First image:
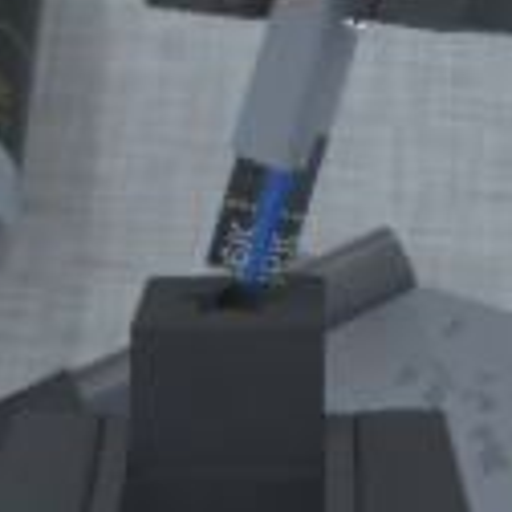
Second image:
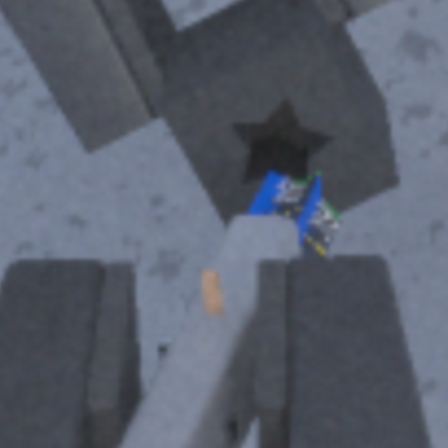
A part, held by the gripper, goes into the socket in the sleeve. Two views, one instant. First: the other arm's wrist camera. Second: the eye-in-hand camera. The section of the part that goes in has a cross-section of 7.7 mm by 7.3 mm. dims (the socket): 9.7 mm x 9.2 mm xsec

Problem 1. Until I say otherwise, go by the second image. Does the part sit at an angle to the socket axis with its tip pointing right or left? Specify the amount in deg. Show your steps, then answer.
Tip at [299, 203]
30 mm back along its center line: [204, 398]
If it were straight, that would be at [304, 356]
The difference has a component of 100.9 px left
At about 13.05 px/mm, that's 100.9 / 13.05 = 7.7 mm
Its back end leans asin(7.7 / 30) = 15° that way, so its tip points right
=> 15° right

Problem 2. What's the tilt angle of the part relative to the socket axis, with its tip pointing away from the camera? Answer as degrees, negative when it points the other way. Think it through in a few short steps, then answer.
Tip at [299, 203]
30 mm back along its center line: [204, 398]
If it were straight, that would be at [304, 356]
The difference has a component of 49.0 px away from the camera
At about 12.07 px/mm, that's 49.0 / 12.07 = 4.1 mm
Its back end leans asin(4.1 / 30) = 8° that way, so its tip points towards the camera
=> -8

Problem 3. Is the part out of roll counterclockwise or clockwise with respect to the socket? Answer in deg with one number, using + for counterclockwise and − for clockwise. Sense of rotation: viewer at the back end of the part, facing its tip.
-23

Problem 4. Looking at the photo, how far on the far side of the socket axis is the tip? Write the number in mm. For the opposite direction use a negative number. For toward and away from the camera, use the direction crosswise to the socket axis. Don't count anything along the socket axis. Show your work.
The second image: tip at [299, 203], socket at [279, 147]
The first image: tip at [242, 270], socket at [231, 300]
Let g be the gap along the axis, d the offset away from the second image's camera, and s the offset to the right in the second image
s ≈ 1.7 mm
In the second image it looks 5.1 mm out along the axis: 0.35 g + 0.94 d - 0.01 s = 5.1
In the first image it looks 2.6 mm out along the axis: 0.96 g + 0.24 d + 0.14 s = 2.6
Solving: g = 1.2 mm, d = 5.0 mm
=> 5.0
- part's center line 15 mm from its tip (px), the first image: [289, 112]
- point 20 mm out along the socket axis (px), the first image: [228, 73]
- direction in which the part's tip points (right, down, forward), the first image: [-0.28, 0.95, 0.10]
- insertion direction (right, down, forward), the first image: [0.01, 0.99, 0.11]
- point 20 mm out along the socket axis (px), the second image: [280, 235]
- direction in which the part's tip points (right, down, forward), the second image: [0.29, -0.32, 0.90]
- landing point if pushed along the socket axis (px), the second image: [299, 198]
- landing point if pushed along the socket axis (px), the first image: [243, 284]
